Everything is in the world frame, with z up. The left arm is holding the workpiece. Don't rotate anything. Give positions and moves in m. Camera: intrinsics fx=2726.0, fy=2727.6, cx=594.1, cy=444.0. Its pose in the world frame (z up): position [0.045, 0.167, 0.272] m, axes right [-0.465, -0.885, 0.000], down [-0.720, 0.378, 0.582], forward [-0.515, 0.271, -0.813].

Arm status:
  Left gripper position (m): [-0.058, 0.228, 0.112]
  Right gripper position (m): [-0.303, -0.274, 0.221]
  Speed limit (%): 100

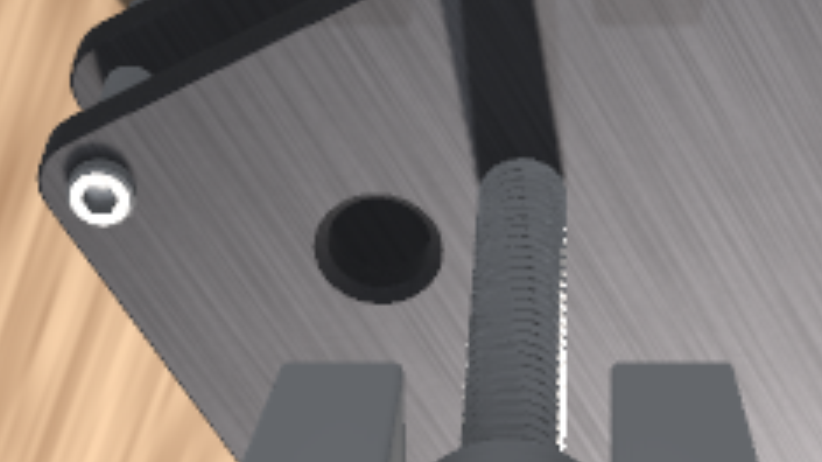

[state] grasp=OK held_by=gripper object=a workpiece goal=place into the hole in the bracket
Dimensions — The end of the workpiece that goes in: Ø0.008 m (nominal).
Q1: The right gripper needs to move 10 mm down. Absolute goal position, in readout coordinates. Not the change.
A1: [-0.303, -0.274, 0.211]

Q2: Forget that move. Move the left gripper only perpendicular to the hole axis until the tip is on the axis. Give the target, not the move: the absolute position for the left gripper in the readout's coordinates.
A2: [-0.057, 0.242, 0.112]
